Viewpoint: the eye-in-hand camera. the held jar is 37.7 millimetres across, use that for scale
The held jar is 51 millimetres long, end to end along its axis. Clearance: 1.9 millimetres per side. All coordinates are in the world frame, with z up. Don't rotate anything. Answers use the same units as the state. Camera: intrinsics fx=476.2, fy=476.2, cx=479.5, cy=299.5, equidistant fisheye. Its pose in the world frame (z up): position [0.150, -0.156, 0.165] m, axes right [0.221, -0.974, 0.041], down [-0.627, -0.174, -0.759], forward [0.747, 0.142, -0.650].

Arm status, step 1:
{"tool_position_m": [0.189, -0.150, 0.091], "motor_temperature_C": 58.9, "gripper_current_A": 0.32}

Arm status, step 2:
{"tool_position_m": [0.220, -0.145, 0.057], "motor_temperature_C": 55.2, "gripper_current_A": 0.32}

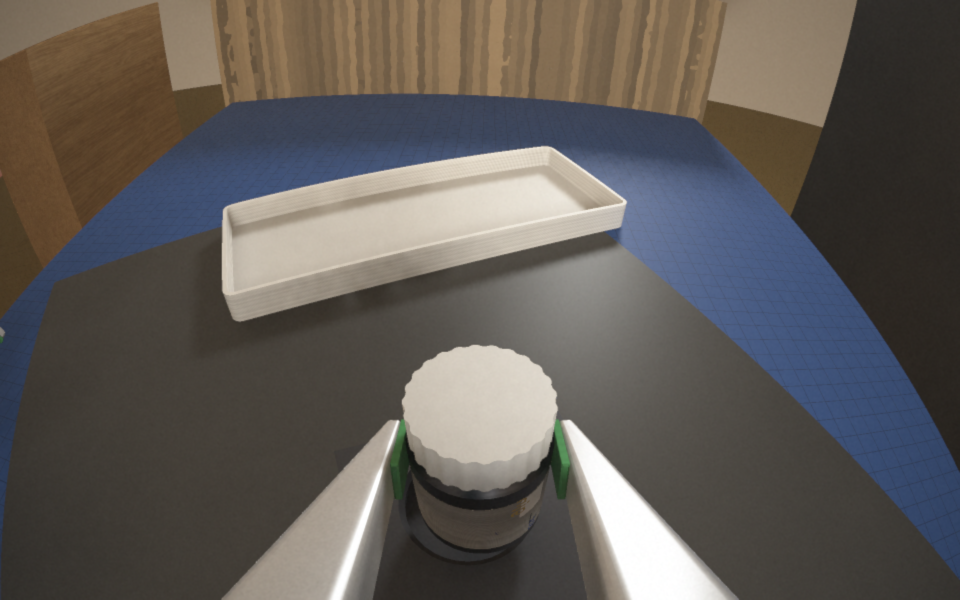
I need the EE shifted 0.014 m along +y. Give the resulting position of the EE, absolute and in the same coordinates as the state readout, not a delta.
[0.220, -0.131, 0.057]

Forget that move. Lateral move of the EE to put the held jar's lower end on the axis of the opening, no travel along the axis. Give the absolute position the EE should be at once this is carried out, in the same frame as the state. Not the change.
[0.223, -0.140, 0.057]
